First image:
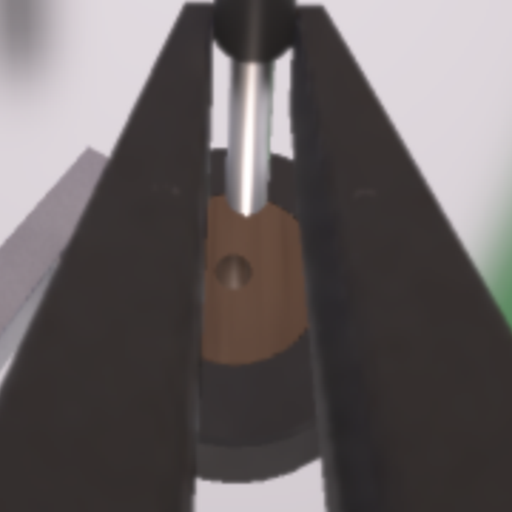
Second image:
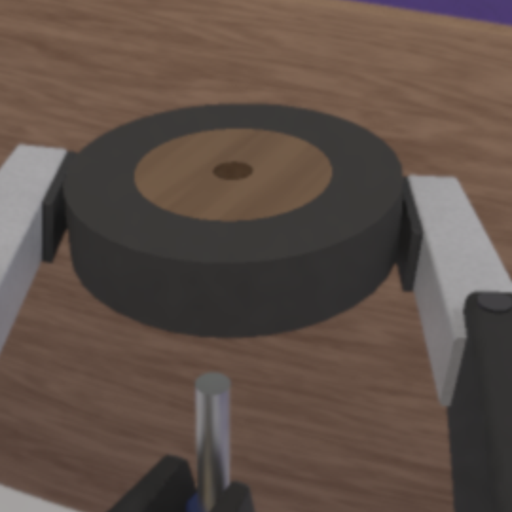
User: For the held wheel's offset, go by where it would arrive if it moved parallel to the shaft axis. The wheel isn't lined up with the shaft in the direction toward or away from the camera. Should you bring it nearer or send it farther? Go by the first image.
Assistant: Nearer
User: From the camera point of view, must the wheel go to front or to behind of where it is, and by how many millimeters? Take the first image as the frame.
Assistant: To front, 4.6 mm
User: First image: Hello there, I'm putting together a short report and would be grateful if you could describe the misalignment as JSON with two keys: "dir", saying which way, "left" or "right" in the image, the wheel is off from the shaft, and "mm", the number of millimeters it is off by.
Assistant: {"dir": "left", "mm": 1.6}
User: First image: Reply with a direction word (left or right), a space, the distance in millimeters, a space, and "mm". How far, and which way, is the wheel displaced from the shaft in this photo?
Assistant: left 1.6 mm
